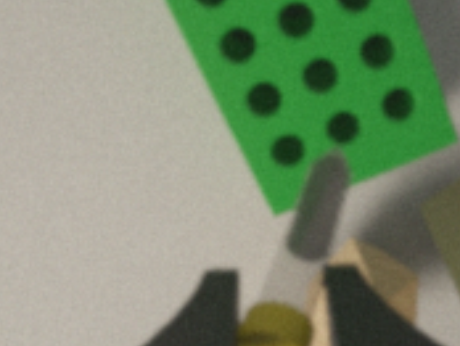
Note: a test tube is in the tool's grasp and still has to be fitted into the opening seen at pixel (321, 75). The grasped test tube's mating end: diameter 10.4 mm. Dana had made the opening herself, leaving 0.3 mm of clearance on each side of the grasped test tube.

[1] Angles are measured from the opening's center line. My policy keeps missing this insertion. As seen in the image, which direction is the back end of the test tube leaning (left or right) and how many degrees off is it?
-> Left, 19 degrees

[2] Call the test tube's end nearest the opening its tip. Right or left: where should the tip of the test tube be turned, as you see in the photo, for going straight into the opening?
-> left

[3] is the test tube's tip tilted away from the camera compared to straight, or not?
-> no

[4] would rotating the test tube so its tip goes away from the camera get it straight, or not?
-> yes

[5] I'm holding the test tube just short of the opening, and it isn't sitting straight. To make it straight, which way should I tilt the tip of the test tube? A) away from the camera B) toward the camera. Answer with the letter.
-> A

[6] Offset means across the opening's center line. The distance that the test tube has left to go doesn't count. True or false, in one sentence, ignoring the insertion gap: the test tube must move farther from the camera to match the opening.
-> False, it must not move farther from the camera.

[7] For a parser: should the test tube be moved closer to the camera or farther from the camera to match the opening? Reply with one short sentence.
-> It should be moved closer to the camera.

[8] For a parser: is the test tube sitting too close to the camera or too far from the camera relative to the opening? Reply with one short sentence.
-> It is too far from the camera.
